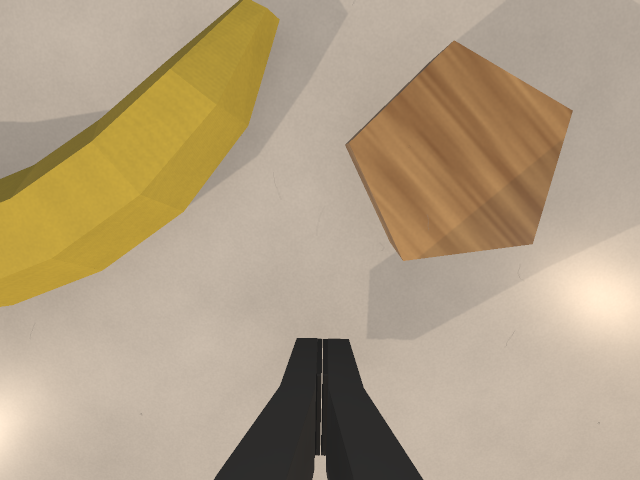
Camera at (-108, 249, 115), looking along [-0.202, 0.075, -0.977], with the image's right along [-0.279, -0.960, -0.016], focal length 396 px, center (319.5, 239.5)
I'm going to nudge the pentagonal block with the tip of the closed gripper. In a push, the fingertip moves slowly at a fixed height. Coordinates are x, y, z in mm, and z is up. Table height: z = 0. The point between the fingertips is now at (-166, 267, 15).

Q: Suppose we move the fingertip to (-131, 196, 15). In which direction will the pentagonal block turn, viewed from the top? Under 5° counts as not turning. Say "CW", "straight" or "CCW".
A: CCW

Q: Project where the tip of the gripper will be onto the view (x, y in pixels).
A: (554, 183)

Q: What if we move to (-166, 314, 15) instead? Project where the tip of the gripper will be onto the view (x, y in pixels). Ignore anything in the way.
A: (163, 414)

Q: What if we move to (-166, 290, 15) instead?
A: (244, 394)

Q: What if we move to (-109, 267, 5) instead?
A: (265, 175)

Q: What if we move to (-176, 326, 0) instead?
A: (158, 419)
